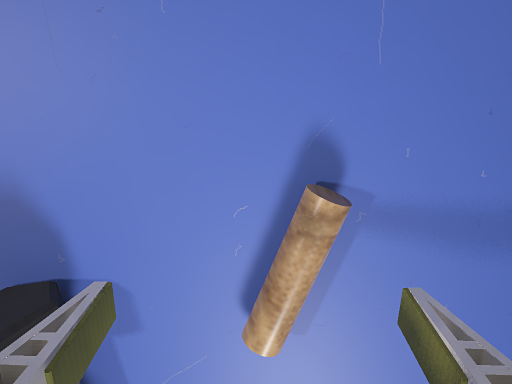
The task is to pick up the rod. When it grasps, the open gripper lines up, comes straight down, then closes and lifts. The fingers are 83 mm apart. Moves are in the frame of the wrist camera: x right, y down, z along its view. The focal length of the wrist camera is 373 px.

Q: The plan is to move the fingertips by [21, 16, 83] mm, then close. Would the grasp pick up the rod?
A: No.

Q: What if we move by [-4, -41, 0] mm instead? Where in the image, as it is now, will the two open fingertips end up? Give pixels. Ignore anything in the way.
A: [99, 158] and [384, 163]

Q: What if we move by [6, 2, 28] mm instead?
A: [158, 284] and [386, 288]

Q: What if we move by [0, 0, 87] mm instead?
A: [177, 251] and [335, 254]

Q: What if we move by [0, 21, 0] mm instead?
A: [114, 370] and [399, 376]

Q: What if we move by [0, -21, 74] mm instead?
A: [171, 213] and [341, 216]

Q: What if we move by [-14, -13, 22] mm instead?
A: [99, 245] and [335, 249]

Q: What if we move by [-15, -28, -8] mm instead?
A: [48, 204] and [355, 209]

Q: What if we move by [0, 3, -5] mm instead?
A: [107, 317] and [407, 323]
